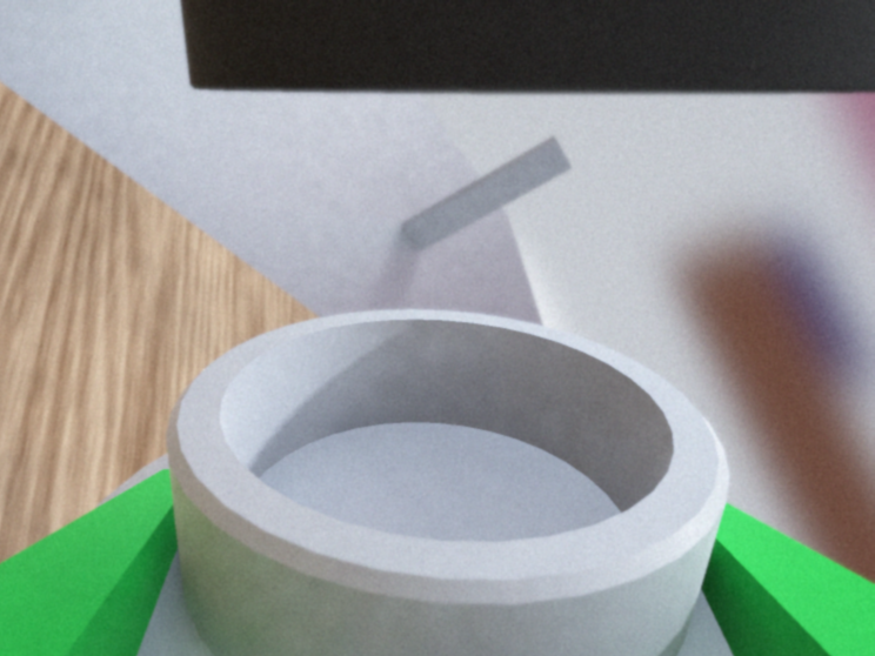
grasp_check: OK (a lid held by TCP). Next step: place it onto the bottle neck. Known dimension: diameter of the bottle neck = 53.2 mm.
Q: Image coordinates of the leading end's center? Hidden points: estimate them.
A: [531, 88]

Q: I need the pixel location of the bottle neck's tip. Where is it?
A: [444, 397]

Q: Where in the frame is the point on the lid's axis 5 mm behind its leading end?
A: [536, 23]

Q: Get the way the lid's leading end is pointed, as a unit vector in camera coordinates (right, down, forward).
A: [0.00, 0.92, 0.38]

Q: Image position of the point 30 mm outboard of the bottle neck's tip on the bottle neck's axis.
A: [470, 73]

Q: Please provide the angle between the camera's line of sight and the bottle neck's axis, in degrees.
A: 63

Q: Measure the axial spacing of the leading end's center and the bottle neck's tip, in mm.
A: 29.1

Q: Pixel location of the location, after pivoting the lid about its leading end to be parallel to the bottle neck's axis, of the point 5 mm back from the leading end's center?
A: [539, 23]

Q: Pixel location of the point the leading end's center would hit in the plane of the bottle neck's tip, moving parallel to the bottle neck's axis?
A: [496, 387]

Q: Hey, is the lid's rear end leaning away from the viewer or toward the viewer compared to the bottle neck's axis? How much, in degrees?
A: 1° away

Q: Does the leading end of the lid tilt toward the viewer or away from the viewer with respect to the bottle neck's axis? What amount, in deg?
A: 1° toward

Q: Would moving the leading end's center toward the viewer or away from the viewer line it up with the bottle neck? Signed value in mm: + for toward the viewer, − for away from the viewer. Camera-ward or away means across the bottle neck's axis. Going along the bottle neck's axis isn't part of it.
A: 3.5

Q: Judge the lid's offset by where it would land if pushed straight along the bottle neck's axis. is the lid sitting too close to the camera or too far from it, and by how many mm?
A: too far from the camera, 3.5 mm

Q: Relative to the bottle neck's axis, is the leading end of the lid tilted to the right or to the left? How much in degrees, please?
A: 3° right

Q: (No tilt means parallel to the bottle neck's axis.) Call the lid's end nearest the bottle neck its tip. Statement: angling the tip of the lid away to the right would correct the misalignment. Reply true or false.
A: false

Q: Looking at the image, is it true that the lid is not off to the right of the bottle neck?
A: No

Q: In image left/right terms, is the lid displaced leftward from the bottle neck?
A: No
